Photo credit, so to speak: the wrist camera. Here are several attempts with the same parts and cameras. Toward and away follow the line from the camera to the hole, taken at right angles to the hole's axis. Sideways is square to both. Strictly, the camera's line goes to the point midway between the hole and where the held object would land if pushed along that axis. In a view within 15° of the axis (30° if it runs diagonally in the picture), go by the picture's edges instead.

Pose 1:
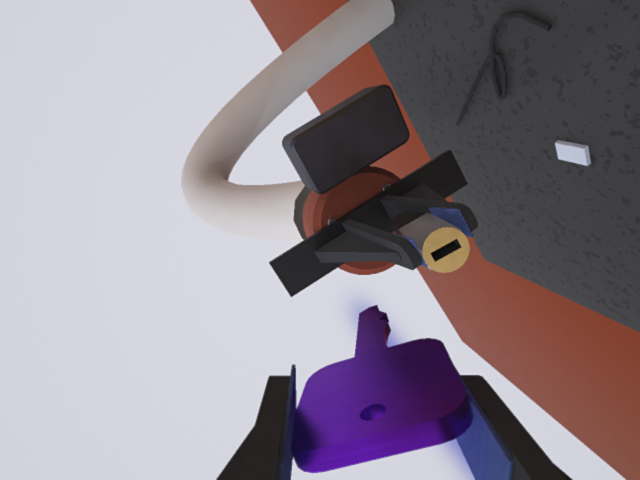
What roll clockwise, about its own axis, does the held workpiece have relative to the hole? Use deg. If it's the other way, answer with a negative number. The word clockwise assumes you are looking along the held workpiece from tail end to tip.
+10
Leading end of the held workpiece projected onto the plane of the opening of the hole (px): (370,297)

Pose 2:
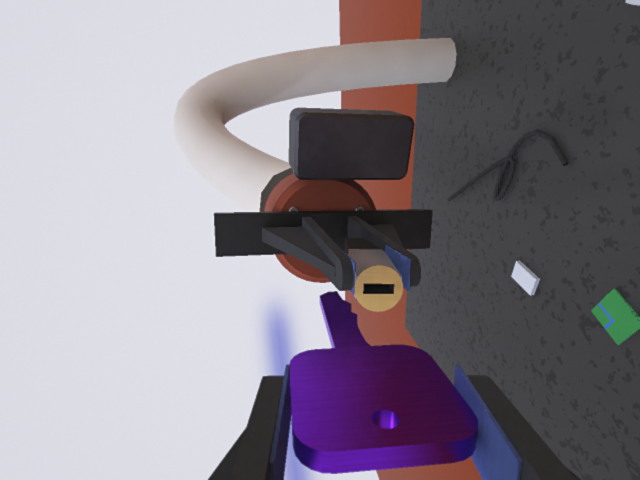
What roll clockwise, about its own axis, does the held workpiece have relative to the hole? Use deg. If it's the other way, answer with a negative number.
-1
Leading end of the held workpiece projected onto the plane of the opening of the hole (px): (332,291)

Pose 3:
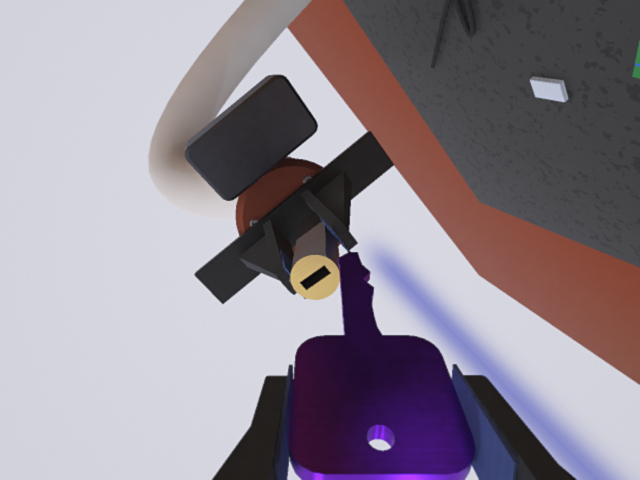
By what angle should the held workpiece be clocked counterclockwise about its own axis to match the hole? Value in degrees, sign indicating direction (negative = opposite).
+37
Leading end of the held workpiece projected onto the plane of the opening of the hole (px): (352,253)

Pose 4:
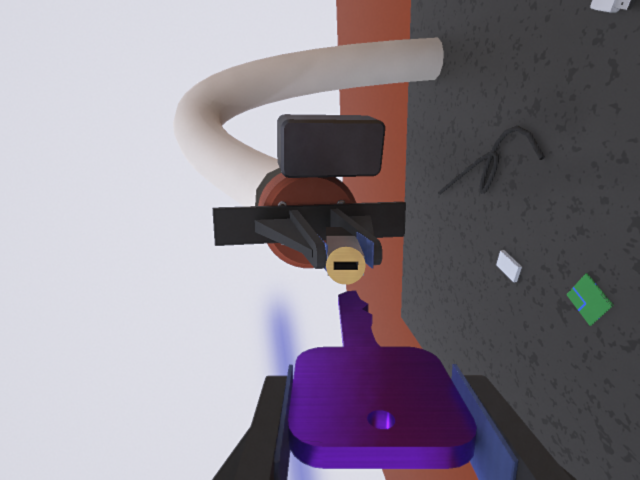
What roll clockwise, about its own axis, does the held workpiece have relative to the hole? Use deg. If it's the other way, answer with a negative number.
0
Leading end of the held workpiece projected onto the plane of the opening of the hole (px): (345,265)

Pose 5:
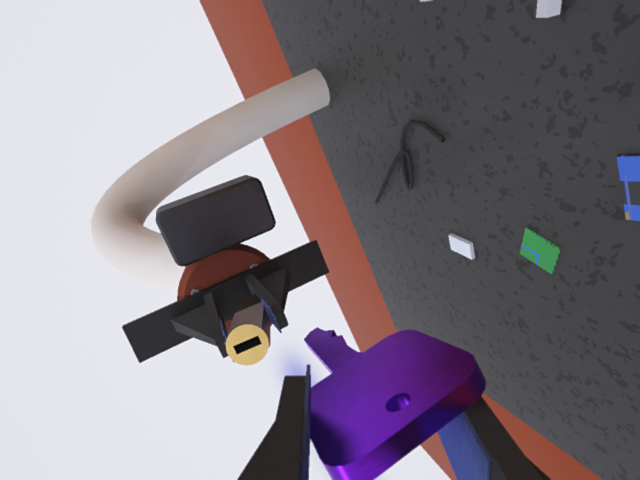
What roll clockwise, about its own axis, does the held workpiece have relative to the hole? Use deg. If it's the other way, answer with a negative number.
-6
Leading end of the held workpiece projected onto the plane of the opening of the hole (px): (309,312)

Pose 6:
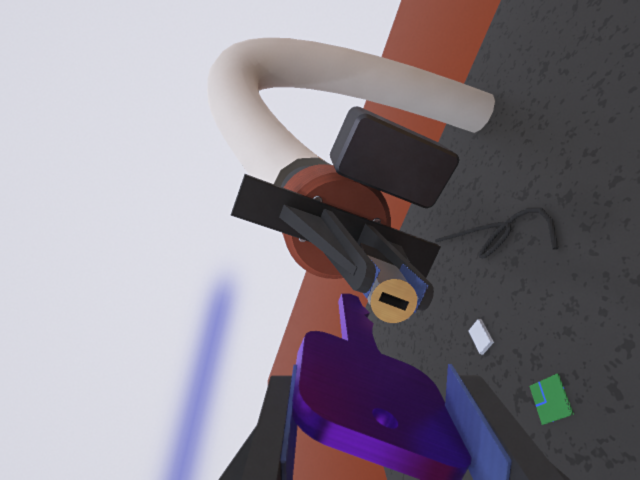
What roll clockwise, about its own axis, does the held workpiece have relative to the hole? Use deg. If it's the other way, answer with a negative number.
+1
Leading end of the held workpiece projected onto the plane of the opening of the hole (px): (351,291)

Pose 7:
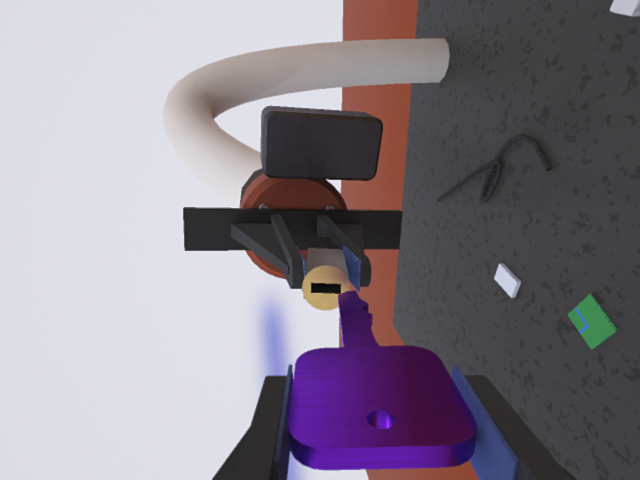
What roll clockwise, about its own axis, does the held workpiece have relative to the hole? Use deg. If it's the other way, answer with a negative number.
-4
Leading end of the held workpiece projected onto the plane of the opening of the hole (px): (350,288)

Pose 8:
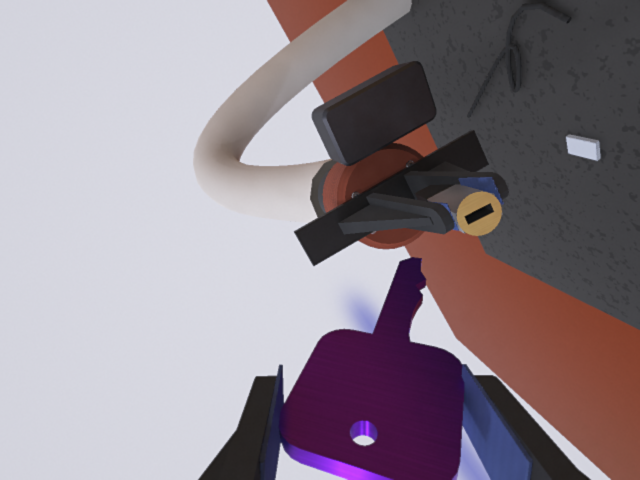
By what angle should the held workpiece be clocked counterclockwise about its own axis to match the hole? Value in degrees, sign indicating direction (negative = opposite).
+28
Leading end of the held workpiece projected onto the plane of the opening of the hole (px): (400,241)
